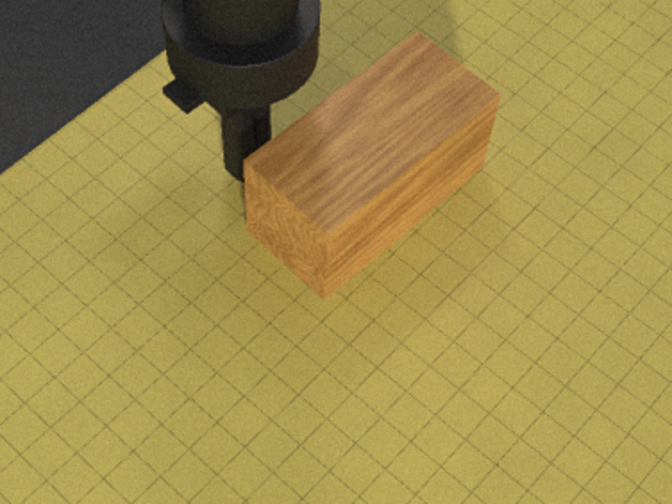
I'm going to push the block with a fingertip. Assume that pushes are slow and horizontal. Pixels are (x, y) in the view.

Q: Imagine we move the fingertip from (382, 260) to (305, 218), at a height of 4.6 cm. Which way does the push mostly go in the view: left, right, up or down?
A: left

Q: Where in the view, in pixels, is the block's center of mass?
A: (371, 164)

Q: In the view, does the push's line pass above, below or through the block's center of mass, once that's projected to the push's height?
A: Below it

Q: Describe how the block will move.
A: It slides, and turns clockwise by about 25° (seen from above).
